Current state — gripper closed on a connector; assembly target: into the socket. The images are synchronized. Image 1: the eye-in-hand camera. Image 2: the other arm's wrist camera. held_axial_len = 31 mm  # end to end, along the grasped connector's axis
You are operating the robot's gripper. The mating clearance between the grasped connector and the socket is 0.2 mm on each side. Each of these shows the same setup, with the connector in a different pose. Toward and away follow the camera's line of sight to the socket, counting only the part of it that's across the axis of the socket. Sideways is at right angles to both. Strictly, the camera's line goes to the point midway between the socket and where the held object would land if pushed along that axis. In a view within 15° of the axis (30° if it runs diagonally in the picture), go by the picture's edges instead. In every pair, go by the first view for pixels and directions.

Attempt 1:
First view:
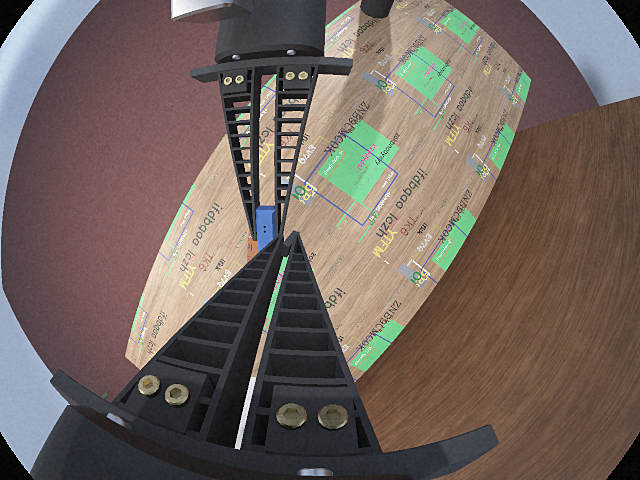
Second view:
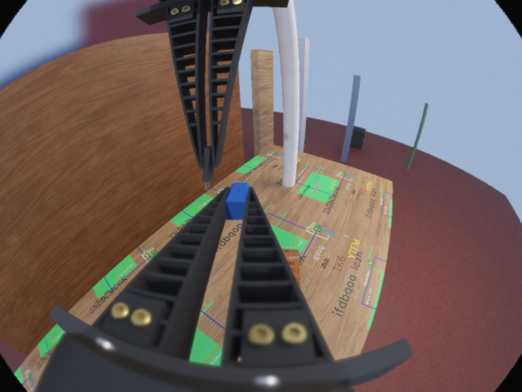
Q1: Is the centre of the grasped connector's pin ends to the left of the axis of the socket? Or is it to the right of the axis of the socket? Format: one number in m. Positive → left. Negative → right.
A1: -0.0221
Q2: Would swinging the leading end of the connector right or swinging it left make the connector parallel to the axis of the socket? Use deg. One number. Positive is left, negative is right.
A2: +9
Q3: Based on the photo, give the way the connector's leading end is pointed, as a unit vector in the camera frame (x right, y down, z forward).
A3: [0.16, -0.35, 0.92]

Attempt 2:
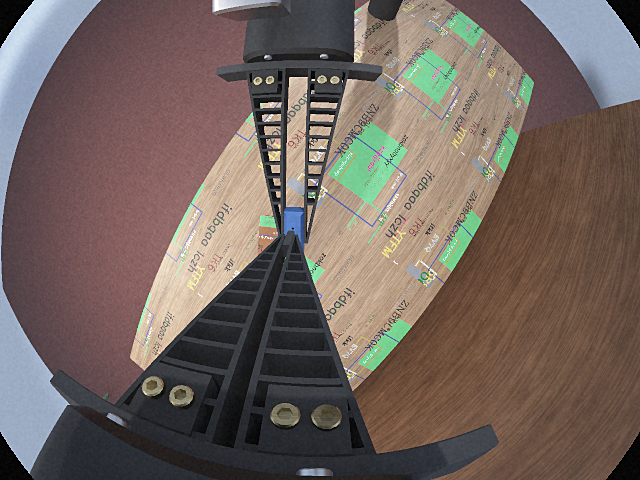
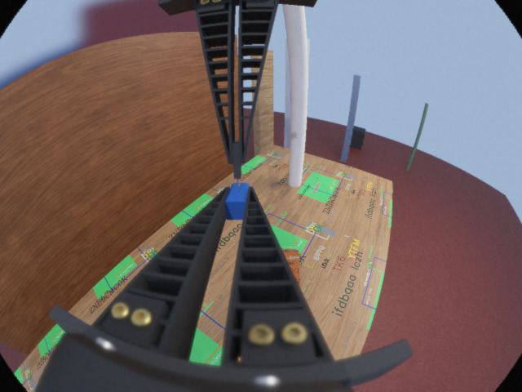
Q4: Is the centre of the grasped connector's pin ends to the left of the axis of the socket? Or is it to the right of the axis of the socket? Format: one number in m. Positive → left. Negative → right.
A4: 0.0000
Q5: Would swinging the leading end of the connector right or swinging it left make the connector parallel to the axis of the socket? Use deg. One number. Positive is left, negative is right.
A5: 0
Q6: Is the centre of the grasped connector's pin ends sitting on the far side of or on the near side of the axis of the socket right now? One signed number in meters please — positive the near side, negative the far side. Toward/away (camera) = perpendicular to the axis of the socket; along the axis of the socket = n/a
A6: 0.0000
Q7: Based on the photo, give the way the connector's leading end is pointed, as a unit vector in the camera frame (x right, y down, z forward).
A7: [-0.01, -0.37, 0.93]

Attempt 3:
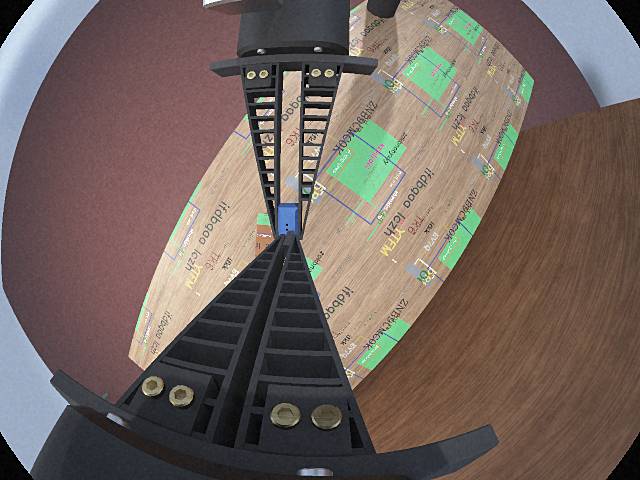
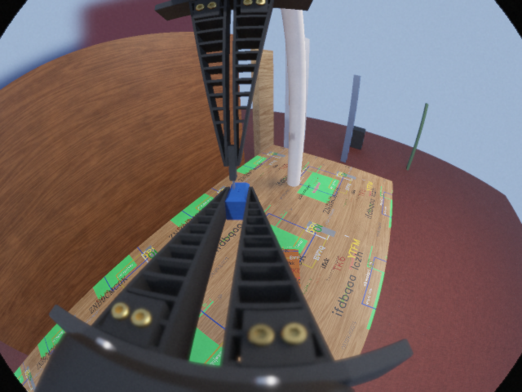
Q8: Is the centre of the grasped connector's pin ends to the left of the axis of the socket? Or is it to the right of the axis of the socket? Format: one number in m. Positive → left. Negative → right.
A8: -0.0047
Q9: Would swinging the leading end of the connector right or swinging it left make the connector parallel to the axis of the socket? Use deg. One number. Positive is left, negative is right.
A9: 0
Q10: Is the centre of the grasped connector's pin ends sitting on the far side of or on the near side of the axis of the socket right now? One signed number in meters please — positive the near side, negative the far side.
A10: -0.0021
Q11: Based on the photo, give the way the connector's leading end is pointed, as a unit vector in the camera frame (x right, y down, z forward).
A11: [-0.01, -0.37, 0.93]

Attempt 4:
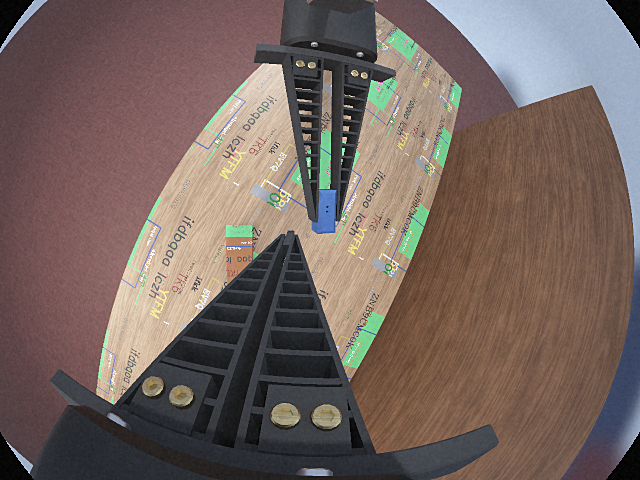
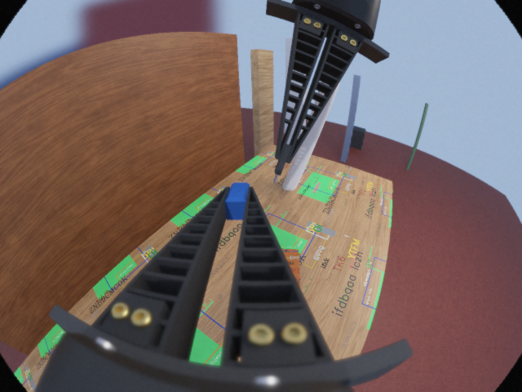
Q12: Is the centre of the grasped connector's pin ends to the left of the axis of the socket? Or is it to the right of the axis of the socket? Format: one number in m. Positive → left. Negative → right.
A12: +0.0262
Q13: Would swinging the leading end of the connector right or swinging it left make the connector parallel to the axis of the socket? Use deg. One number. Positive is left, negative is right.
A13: +19
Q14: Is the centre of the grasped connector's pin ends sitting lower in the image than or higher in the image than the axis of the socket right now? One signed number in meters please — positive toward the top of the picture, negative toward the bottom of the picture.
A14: -0.0147
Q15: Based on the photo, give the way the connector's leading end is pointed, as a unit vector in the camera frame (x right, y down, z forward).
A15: [-0.01, -0.37, 0.93]

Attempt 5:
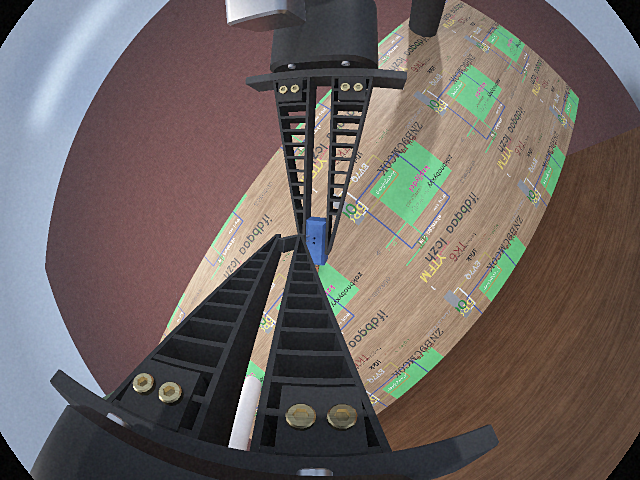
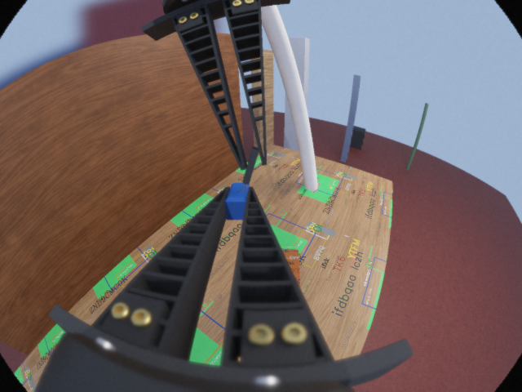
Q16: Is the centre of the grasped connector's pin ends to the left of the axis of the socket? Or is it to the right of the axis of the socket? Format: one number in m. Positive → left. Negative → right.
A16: +0.0036
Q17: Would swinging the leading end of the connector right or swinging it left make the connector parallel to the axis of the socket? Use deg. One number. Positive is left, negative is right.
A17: +16
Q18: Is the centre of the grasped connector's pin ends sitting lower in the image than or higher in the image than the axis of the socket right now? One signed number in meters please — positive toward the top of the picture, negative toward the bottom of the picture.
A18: +0.0017
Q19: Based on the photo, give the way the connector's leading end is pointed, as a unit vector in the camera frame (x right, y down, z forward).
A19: [0.48, -0.14, 0.87]

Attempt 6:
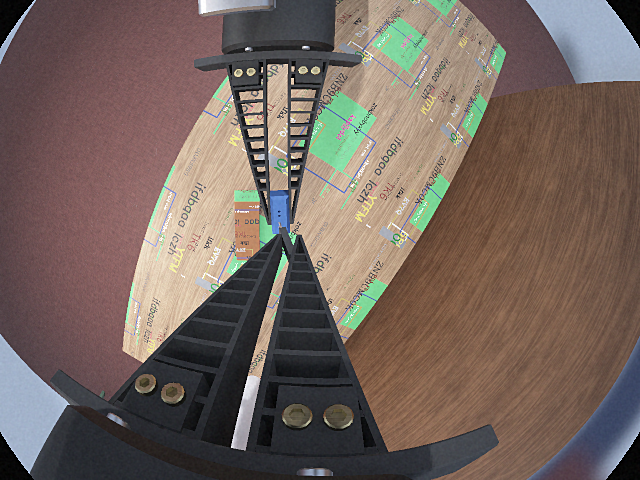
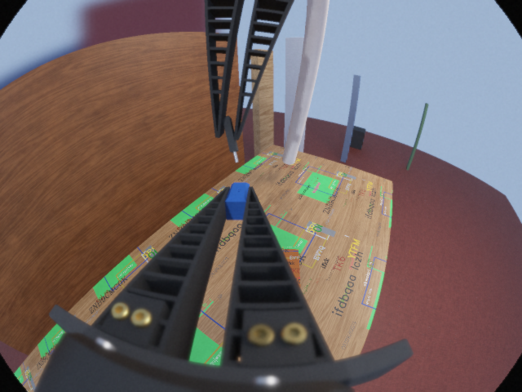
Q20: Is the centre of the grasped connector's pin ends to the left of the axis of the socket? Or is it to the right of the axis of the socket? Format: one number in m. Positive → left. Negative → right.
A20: 0.0000
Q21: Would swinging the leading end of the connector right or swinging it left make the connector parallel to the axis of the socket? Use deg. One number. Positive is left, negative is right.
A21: -13
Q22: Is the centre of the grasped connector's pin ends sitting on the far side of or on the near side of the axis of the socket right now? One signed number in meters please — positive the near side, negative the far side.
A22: +0.0014
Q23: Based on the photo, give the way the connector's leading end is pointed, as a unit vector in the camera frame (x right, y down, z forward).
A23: [-0.36, -0.67, 0.65]
